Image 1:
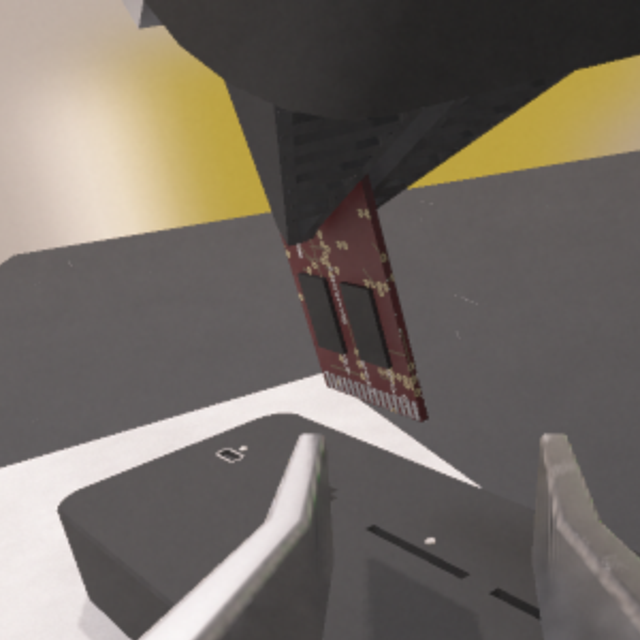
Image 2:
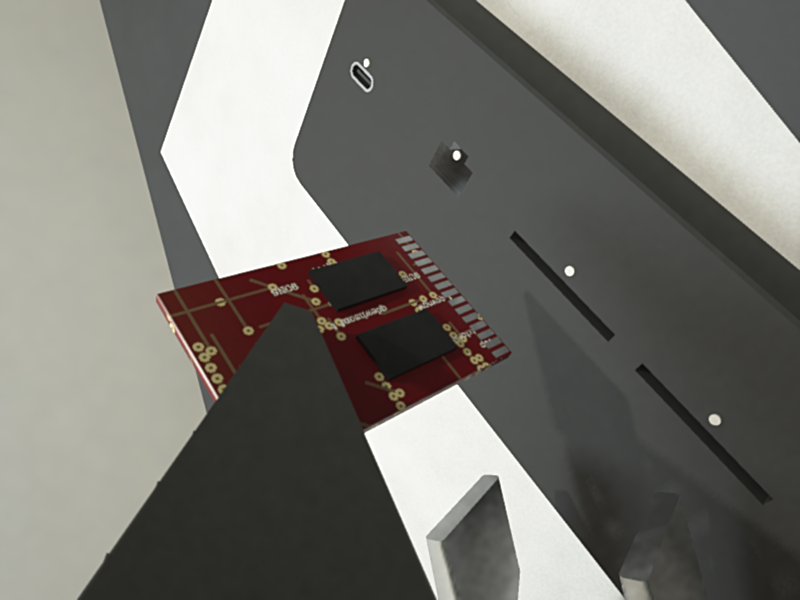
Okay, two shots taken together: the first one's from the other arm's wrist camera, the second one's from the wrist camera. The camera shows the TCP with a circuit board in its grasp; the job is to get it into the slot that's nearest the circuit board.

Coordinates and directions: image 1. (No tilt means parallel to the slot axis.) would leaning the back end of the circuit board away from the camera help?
yes
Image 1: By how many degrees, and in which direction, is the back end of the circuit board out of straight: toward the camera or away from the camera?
3.8°, toward the camera
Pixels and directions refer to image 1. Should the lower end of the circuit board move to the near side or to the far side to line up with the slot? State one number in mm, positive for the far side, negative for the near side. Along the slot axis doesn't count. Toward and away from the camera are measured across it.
-4.4
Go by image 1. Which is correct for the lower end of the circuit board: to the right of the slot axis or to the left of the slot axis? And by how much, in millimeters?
2.5 mm left
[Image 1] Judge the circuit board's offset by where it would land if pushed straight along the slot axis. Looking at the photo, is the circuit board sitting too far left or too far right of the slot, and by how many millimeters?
Too far left, 2.5 mm
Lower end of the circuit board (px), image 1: (374, 402)
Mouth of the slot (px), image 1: (414, 550)
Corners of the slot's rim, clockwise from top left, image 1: (364, 529), (373, 524), (471, 574), (461, 579)
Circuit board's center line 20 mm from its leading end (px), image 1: (347, 302)
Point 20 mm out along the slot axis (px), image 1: (398, 459)
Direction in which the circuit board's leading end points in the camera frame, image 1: [0.22, 0.83, 0.52]
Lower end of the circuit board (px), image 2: (455, 290)
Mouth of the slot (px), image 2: (559, 283)
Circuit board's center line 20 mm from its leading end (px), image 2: (369, 322)
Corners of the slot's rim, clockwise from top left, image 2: (514, 230), (615, 334), (608, 342), (509, 237)
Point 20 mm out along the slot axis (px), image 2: (505, 301)
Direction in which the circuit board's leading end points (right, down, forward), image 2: [0.73, -0.27, 0.62]
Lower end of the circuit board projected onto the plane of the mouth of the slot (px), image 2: (544, 266)
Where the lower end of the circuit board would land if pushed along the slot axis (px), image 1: (400, 542)
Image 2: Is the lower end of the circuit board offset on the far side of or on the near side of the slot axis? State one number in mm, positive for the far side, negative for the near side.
2.3
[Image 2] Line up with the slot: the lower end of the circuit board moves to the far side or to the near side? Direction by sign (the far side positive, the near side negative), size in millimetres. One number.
-2.3
